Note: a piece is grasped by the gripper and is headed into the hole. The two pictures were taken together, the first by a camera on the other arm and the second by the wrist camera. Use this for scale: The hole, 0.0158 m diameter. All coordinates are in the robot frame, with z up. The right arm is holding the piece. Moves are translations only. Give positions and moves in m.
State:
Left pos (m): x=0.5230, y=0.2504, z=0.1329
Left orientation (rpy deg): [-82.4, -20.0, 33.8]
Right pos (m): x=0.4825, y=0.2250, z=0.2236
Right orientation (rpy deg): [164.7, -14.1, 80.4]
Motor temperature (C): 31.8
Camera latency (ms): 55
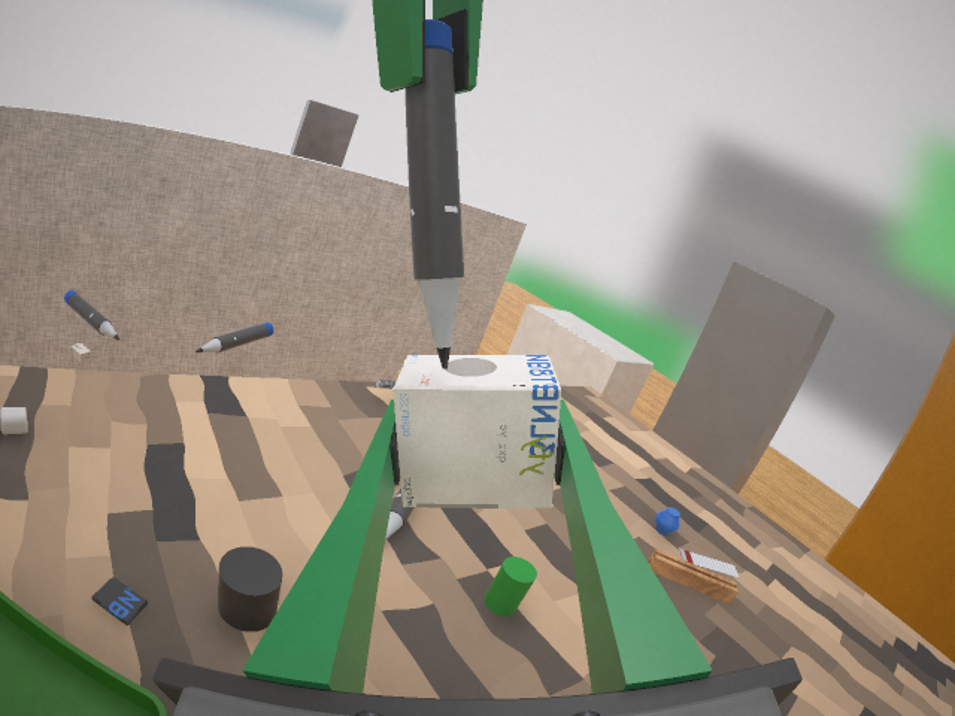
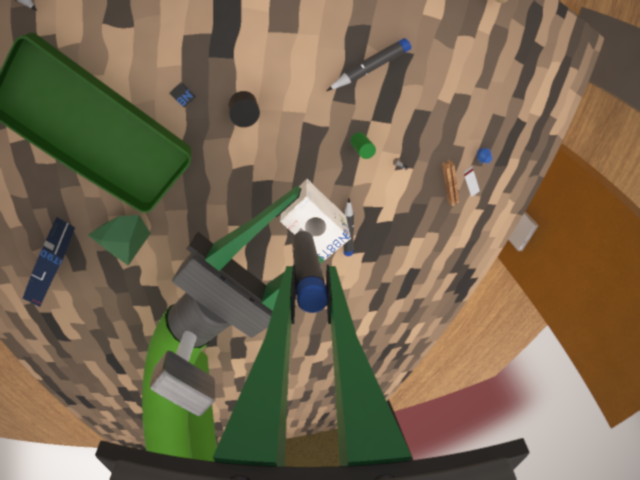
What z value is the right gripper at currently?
0.2236 m
